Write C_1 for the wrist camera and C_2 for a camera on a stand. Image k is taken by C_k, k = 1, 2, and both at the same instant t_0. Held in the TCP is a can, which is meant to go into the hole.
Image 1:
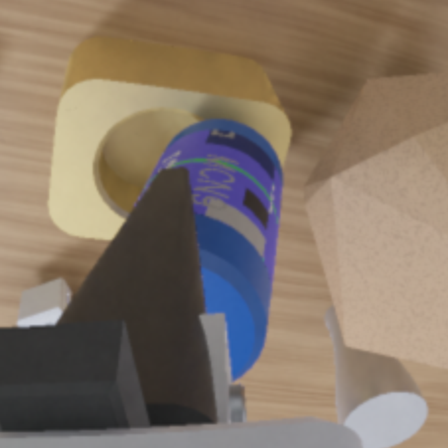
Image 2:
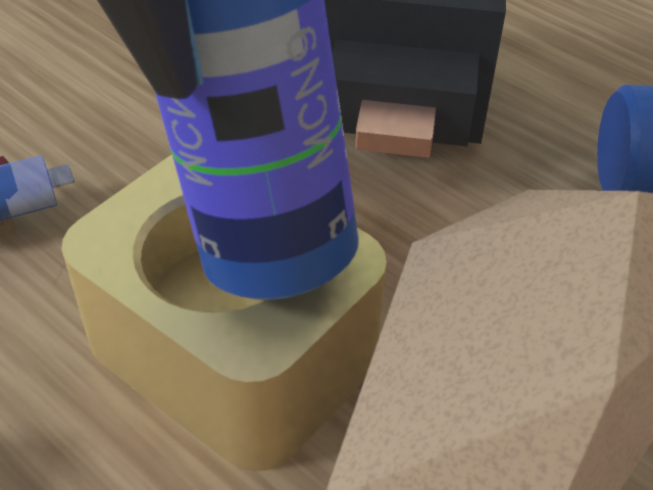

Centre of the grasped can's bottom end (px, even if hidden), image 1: (221, 175)
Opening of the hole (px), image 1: (161, 170)
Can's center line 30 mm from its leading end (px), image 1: (205, 226)
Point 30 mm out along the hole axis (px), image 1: (167, 233)
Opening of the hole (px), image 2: (219, 246)
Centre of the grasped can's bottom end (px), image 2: (281, 256)
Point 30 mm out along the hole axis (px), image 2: (208, 141)
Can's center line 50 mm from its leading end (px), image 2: (234, 31)
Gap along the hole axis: 4.6 mm
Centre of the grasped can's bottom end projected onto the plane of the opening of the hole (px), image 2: (282, 271)
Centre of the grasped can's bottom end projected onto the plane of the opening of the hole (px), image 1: (219, 167)

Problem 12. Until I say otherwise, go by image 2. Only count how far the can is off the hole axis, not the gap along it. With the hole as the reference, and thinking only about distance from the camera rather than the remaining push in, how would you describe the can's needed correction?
Further from the camera

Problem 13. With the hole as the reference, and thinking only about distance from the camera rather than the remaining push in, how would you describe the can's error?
Closer to the camera than the target

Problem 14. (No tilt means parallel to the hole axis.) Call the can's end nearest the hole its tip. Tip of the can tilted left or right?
Right

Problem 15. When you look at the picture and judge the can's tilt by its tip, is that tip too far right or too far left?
The tip is too far right.

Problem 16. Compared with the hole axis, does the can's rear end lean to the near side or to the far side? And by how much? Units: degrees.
Far side, 13°
